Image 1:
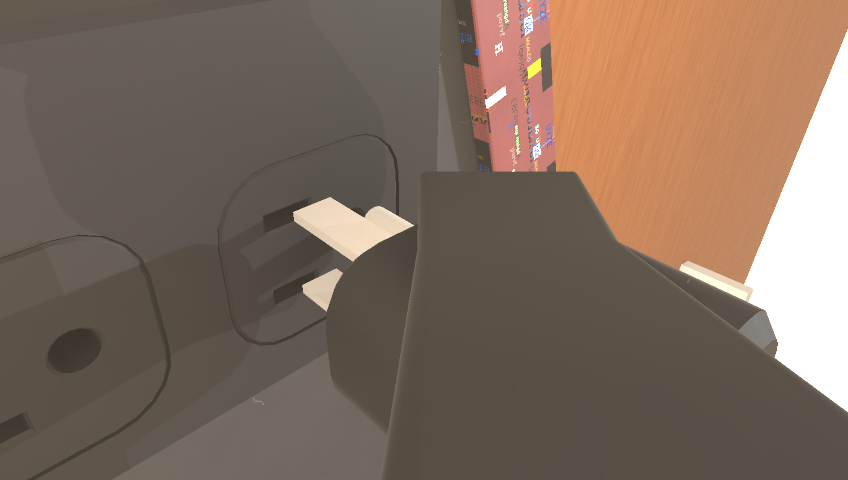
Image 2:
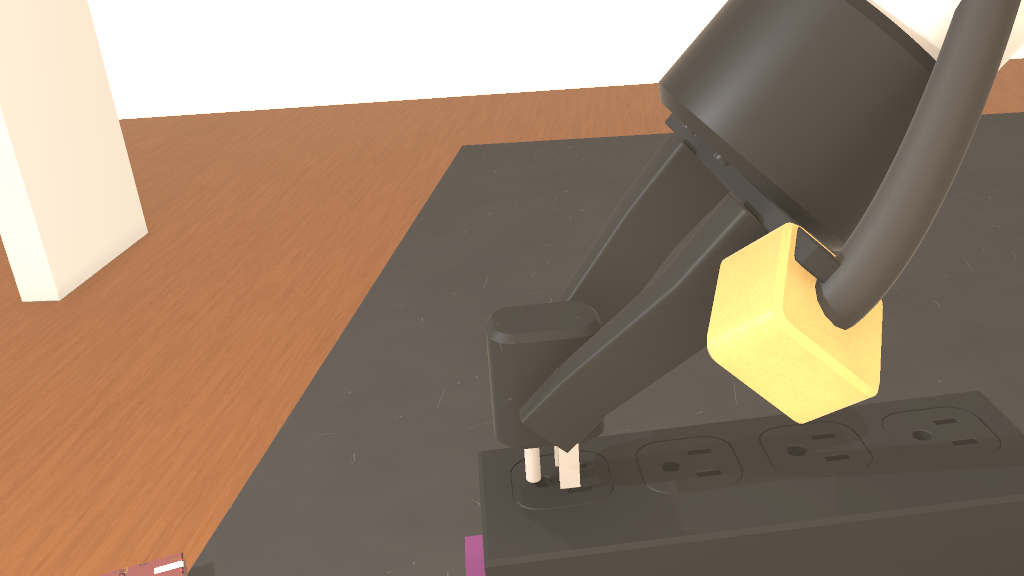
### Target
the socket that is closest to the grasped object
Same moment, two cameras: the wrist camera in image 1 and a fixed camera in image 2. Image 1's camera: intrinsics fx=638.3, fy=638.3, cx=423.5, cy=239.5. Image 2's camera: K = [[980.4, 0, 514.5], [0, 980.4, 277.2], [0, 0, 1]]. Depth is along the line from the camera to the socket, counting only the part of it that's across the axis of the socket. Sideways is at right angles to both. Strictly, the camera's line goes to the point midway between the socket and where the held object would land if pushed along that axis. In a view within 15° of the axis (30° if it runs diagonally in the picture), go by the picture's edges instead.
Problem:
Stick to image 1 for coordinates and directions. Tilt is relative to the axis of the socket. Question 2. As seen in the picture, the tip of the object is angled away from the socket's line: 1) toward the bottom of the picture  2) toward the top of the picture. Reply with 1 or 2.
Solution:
2
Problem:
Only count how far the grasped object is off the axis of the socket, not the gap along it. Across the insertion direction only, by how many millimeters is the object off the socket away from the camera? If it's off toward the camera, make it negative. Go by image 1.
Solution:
+1.4 mm
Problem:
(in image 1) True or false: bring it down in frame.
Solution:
True
